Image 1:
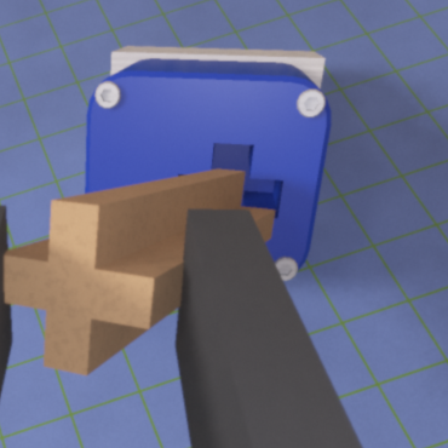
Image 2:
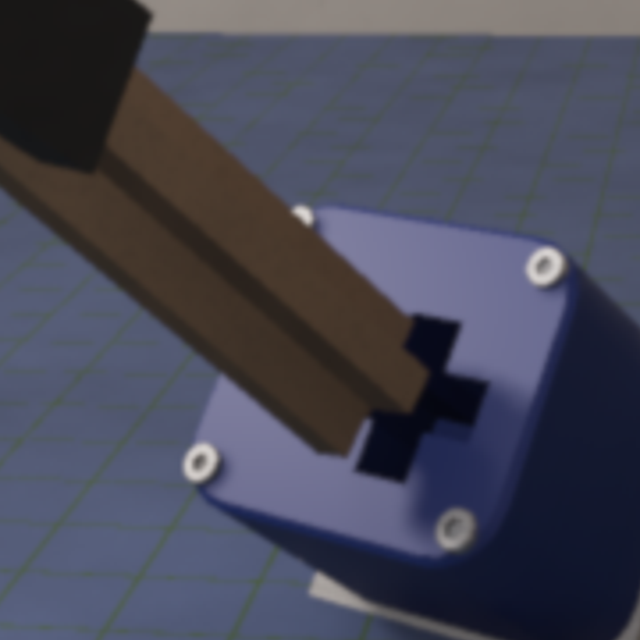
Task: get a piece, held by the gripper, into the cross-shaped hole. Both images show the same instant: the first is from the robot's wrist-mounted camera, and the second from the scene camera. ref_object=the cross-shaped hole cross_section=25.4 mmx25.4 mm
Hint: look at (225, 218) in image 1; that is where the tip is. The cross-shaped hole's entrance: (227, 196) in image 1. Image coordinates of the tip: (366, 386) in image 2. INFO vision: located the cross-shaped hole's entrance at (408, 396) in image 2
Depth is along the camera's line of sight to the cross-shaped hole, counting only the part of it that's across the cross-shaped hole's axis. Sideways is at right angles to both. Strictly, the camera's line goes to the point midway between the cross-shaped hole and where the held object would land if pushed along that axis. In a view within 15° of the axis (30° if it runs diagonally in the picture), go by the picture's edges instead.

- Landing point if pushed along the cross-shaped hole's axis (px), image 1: (225, 207)
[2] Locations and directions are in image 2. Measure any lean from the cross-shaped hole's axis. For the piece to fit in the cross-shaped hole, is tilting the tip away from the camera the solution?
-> Yes
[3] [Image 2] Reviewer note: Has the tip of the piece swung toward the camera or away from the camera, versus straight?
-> The tip has swung 15° toward the camera.
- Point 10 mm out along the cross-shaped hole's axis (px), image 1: (227, 206)
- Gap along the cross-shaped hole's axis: 10.7 mm
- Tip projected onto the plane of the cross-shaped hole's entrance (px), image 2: (401, 413)
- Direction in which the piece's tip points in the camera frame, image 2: [0.59, 0.65, 0.48]
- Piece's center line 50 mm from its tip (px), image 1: (159, 248)
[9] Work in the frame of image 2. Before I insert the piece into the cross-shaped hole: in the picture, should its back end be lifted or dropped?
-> Dropped
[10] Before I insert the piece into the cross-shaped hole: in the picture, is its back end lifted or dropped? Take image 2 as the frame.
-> Lifted
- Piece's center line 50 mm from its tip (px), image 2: (138, 187)
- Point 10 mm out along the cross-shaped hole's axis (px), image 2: (375, 370)
